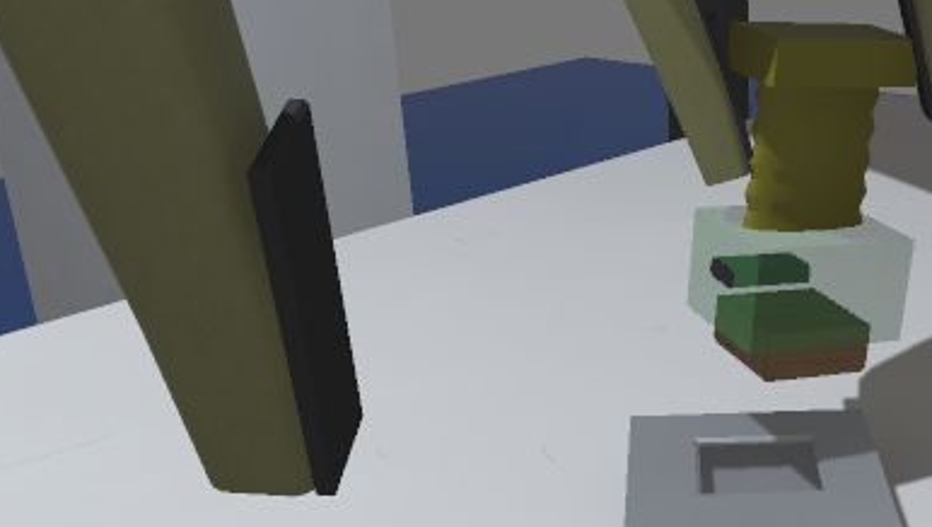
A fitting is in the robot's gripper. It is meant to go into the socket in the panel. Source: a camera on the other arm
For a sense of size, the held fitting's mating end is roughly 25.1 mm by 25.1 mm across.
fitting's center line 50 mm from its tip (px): (813, 136)
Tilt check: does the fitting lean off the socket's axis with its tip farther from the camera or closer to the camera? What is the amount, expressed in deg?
closer, 0.6°
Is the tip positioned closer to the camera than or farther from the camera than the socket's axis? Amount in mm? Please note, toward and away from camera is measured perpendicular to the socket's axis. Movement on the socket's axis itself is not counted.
farther, 17.2 mm
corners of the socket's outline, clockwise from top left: (698, 439), (811, 436), (823, 488), (701, 492)
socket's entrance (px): (758, 463)
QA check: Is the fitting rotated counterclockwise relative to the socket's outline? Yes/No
Yes
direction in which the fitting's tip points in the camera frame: [-0.08, 0.92, 0.38]
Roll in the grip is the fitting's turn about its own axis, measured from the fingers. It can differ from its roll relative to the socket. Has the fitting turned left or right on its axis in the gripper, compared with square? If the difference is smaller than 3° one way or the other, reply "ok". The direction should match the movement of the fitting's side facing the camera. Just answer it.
right
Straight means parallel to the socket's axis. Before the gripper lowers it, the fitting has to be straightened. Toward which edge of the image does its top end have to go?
Left
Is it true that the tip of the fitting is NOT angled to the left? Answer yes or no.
no
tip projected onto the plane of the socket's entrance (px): (787, 429)
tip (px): (787, 356)
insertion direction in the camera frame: [0.03, 0.92, 0.39]
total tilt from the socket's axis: 6.3°
